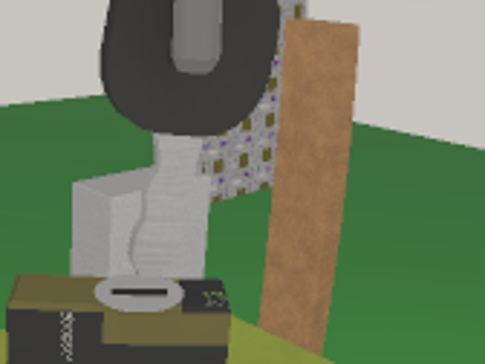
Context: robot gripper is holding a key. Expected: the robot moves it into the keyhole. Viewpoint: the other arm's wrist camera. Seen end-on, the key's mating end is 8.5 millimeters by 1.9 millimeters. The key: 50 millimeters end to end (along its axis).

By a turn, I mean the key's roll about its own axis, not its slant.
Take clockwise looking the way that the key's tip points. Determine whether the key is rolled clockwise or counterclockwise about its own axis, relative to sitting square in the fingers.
counterclockwise
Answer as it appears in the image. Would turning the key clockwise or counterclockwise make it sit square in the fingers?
clockwise
